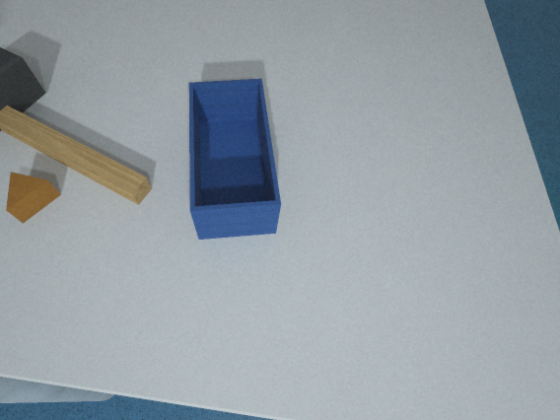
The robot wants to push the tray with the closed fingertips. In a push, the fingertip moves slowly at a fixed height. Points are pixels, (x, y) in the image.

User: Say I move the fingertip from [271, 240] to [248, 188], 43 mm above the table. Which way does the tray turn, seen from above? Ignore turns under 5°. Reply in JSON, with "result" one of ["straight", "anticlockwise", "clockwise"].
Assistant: {"result": "straight"}
